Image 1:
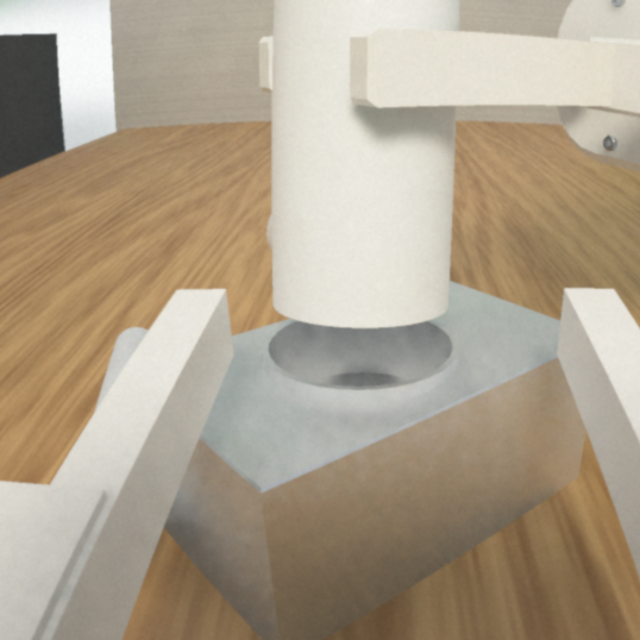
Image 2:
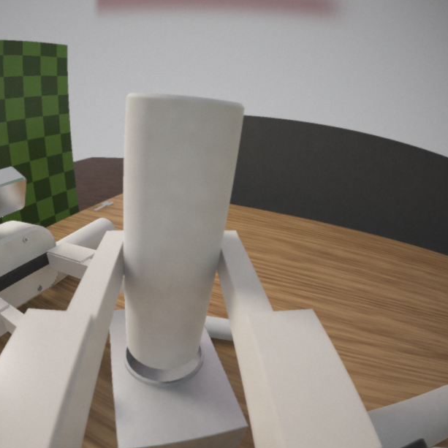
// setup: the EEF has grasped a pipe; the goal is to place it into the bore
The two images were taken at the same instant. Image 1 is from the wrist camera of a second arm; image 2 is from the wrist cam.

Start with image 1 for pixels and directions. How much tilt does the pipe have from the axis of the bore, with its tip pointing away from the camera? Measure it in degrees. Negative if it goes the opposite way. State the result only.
-6
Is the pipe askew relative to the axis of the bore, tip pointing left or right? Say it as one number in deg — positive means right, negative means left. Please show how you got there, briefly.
Tip at (360, 302)
50 mm back along its center line: (365, 65)
If it were straight, that would be at (359, 64)
The difference has a component of 5.5 px right
At about 5.04 px/mm, that's 5.5 / 5.04 = 1.1 mm
Its top leans asin(1.1 / 50) = 1° that way, so its tip points left
Answer: -1
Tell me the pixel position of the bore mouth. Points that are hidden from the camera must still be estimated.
(360, 343)
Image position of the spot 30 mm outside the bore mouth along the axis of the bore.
(359, 209)
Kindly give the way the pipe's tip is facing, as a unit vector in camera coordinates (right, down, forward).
[-0.03, 0.95, 0.31]
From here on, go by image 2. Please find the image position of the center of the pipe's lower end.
(163, 339)
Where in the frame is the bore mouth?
(163, 351)
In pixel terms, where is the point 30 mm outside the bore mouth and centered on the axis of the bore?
(162, 308)
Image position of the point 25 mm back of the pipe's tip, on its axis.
(166, 304)
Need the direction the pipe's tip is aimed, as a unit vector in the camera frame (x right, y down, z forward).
[-0.08, 0.85, 0.53]
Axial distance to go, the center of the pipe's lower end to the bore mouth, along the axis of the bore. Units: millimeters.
9.5 mm
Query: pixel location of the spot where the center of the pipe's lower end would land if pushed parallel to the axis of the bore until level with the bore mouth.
(163, 351)
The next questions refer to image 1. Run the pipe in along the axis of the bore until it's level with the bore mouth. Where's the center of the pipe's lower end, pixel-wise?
(361, 343)
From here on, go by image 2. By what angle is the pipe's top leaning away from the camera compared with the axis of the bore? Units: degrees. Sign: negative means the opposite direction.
-4
